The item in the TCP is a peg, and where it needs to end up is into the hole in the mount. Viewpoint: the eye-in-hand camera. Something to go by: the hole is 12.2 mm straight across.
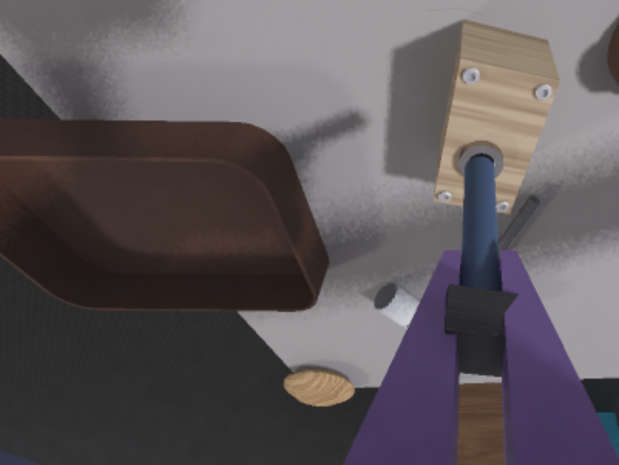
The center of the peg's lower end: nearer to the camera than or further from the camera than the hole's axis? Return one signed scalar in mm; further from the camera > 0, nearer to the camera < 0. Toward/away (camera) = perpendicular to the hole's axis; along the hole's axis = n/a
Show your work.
Tip at (479, 169), hole at (481, 165)
Gap along the axis ≈ 34.9 mm
Pushed straight in, it lands at (479, 120)
Its miss has a component of 44.5 px nearer to the camera
Scale that way ≈ 1.91 px/mm
Offset = 44.5 / 1.91 = 23.3 mm
So: -23.3
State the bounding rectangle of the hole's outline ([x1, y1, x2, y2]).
[468, 154, 494, 175]
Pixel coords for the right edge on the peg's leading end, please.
(494, 168)
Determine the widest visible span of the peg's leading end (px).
30 px
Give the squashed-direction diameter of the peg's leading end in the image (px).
24 px
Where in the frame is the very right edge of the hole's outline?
(494, 164)
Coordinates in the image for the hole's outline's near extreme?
(481, 154)
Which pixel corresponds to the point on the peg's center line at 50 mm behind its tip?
(480, 272)
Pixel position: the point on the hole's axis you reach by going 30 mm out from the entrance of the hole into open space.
(481, 207)
